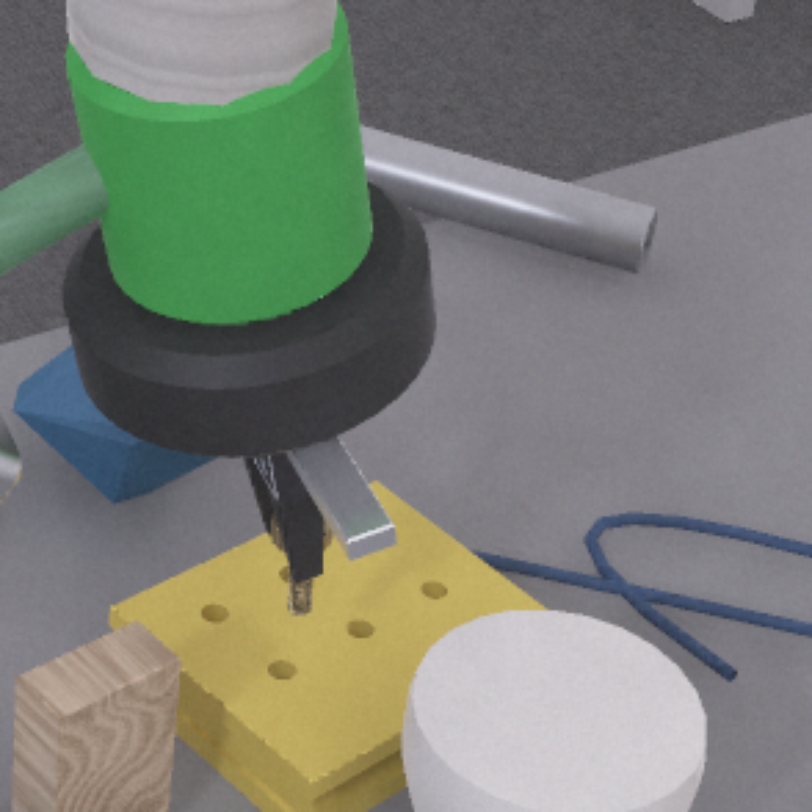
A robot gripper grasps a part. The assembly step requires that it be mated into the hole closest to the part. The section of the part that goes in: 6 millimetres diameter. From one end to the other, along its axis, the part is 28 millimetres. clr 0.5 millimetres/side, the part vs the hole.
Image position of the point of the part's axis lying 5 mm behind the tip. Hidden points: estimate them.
(300, 592)
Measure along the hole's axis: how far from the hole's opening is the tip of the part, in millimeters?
23.1 mm
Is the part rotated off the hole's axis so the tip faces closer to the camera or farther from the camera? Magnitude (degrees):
Unclear from this view: probably between 24° closer and 10° farther. I'd look again from closer, or from another side.
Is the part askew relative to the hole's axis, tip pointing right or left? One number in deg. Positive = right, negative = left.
4
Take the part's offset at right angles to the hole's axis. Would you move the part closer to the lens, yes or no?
No
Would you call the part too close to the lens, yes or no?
Yes
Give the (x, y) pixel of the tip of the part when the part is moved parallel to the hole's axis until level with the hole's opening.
(291, 679)
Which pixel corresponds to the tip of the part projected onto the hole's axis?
(290, 598)
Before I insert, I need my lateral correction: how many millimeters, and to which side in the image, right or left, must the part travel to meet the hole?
2.4 mm, left
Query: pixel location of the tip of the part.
(299, 608)
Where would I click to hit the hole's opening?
(282, 670)
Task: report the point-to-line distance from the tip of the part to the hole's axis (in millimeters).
3.9
